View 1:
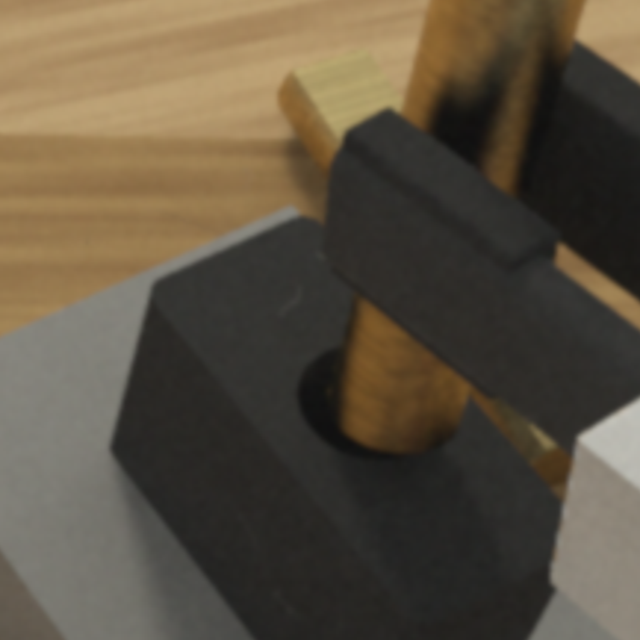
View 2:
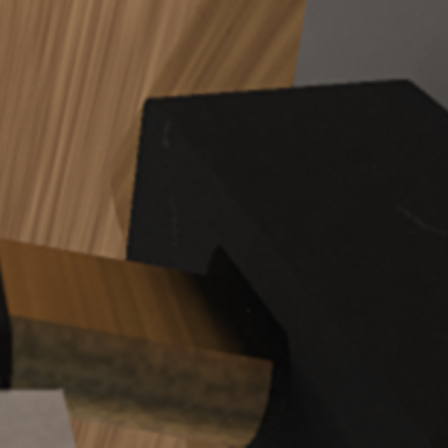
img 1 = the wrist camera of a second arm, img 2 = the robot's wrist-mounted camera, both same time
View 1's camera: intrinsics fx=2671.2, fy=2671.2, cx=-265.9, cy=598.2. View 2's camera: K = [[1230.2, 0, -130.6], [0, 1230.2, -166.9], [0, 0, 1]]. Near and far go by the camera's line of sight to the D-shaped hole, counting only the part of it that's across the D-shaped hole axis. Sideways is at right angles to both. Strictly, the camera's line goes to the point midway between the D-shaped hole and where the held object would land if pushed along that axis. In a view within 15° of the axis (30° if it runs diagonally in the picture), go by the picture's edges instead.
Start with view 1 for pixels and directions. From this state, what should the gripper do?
Tilt the held peg's tail end 5° to the right and 15° nearer to the camera, pivoting on its tip. Roll it 4° clockwise, as seen from its tail end. Shift the held peg 3.3 mm to the left and 2.3 mm further from the camera. Then push it straight in.
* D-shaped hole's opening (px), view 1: (368, 401)
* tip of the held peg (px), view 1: (392, 414)
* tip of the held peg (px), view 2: (243, 359)
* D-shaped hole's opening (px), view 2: (245, 330)
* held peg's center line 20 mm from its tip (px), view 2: (48, 324)
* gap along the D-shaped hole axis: 2.2 mm
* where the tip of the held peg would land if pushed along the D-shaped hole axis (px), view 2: (264, 356)
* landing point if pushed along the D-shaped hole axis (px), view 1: (387, 424)
